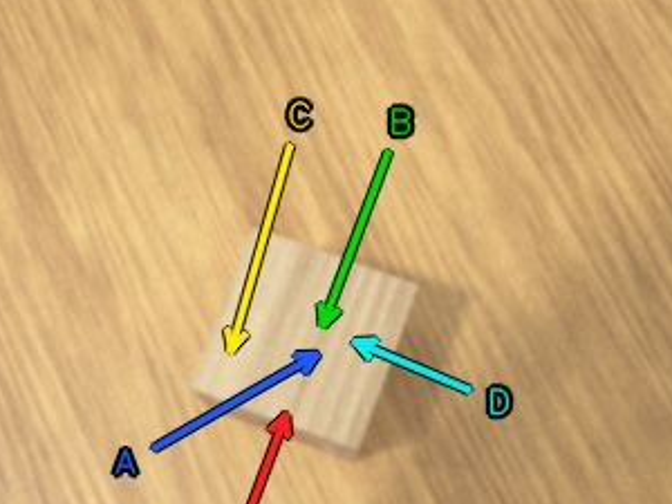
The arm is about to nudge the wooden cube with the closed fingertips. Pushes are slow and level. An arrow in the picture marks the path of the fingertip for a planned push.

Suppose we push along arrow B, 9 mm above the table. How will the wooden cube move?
It slides along with almost no turn.
